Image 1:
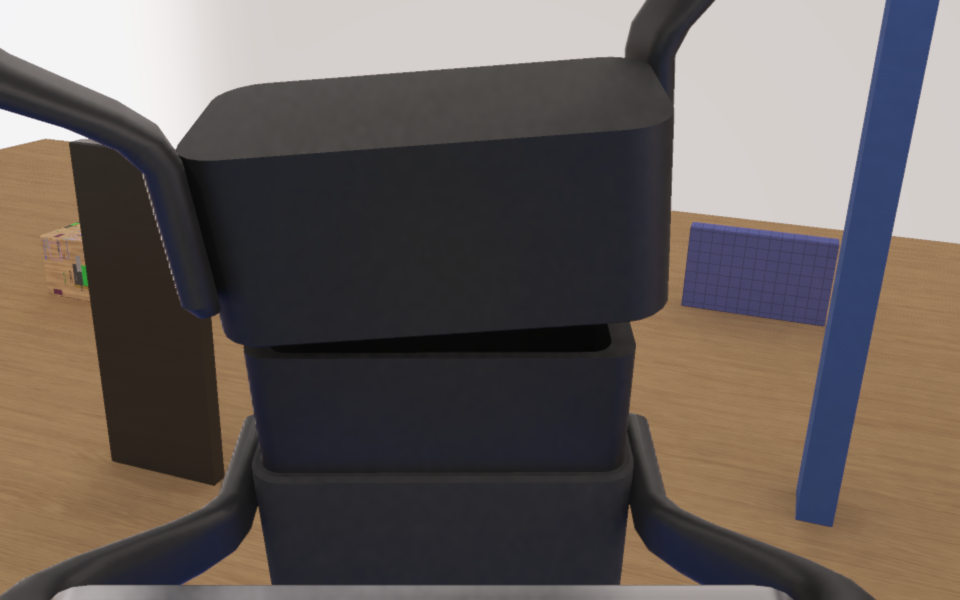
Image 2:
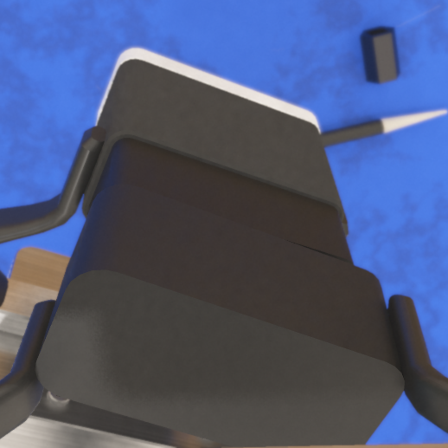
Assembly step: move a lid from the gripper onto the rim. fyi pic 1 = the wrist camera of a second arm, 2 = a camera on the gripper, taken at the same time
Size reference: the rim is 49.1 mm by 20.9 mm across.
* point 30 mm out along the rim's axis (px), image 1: (436, 91)
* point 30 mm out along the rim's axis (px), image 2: (229, 391)
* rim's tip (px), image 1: (441, 313)
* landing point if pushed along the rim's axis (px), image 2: (224, 268)
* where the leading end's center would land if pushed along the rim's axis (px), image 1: (446, 311)

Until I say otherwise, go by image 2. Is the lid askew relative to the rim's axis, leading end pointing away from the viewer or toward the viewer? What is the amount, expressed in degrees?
away, 1.8°
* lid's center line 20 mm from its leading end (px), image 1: (429, 134)
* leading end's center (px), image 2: (225, 284)
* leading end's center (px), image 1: (445, 280)

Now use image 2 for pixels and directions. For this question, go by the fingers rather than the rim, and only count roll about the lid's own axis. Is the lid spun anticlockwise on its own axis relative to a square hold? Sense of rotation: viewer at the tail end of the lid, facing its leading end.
no
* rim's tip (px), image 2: (220, 269)

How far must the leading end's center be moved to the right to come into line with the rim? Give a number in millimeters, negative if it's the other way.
-1
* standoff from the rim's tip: 5 mm
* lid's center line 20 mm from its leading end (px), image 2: (223, 362)

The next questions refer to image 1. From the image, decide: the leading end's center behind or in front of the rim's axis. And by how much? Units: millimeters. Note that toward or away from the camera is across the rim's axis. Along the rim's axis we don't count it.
behind, 1 mm
